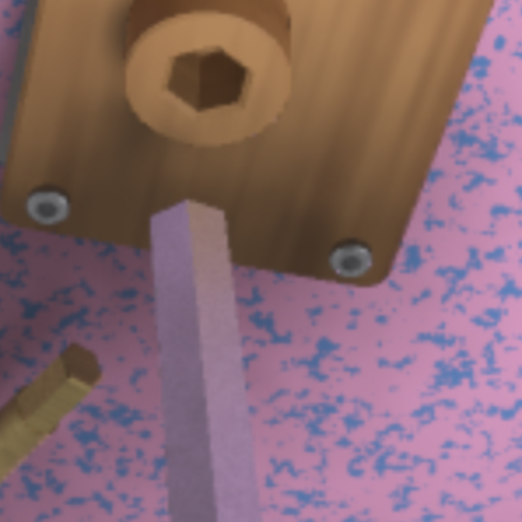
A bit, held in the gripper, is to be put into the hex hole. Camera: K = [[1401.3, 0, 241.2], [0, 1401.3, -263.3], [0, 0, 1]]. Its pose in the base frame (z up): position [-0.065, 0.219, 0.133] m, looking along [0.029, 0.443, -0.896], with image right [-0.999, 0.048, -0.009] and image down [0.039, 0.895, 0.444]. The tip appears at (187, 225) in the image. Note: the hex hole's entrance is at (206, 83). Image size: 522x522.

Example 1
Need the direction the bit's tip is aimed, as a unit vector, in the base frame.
[0.11, -0.07, -0.99]

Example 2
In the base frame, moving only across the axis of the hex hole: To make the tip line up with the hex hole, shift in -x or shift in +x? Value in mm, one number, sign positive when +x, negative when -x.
-1.8
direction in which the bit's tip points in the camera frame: [-0.11, -0.50, 0.86]

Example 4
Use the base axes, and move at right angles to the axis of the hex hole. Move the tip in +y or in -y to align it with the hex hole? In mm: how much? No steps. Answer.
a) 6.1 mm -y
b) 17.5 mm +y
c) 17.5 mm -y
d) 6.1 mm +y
a

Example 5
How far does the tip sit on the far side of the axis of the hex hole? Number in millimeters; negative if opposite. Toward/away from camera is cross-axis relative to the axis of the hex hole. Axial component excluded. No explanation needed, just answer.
6.3

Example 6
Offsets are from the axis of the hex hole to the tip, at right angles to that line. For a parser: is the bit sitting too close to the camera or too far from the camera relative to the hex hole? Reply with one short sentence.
It is too far from the camera.

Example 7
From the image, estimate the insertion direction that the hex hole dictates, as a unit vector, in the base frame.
[0.00, 0.00, -1.00]

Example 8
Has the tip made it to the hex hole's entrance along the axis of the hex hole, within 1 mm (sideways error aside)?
no

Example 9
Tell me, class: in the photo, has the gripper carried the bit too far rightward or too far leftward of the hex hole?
It has carried it too far leftward.
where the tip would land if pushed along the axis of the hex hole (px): (192, 132)

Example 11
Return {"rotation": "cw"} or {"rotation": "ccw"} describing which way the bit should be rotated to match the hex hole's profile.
{"rotation": "cw"}

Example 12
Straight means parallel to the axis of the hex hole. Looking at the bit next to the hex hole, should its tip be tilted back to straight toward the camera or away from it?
Its tip should be tilted back away from the camera.

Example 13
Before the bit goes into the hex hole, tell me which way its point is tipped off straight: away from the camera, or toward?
Toward
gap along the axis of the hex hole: 12.2 mm
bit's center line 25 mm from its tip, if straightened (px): (172, 475)

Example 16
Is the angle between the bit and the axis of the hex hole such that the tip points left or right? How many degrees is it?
left, 6.9°

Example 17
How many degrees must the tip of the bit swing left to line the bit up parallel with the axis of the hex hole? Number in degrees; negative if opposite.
-6.9
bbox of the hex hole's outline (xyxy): [166, 51, 246, 114]
